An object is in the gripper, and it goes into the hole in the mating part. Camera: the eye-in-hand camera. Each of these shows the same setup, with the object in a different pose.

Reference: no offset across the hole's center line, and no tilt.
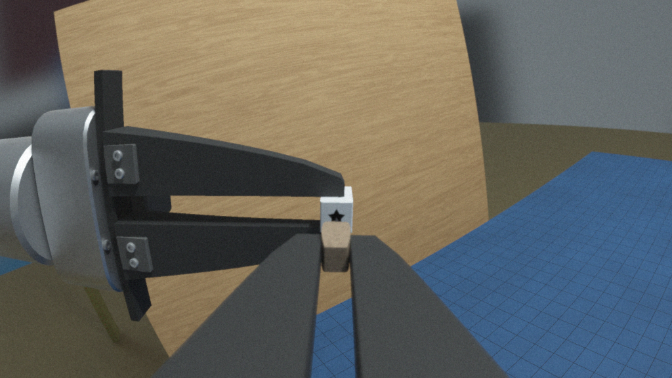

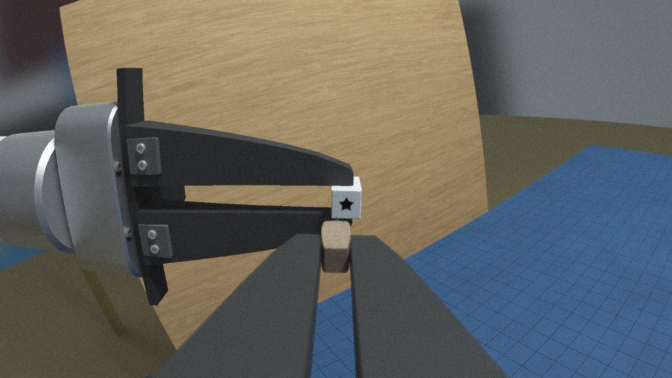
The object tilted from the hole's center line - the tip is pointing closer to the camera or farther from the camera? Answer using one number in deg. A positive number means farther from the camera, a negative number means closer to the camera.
0.0

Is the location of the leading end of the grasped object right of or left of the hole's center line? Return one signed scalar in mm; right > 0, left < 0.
-4.3

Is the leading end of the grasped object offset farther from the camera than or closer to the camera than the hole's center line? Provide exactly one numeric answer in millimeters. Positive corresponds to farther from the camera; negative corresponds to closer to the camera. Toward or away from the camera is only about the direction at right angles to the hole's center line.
-0.2

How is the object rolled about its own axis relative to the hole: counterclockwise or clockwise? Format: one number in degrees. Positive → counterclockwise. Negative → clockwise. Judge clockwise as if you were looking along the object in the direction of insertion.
0.0

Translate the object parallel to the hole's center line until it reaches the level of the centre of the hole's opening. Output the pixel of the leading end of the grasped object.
[336, 204]

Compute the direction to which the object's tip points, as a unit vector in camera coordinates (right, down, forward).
[0.01, -0.29, 0.96]
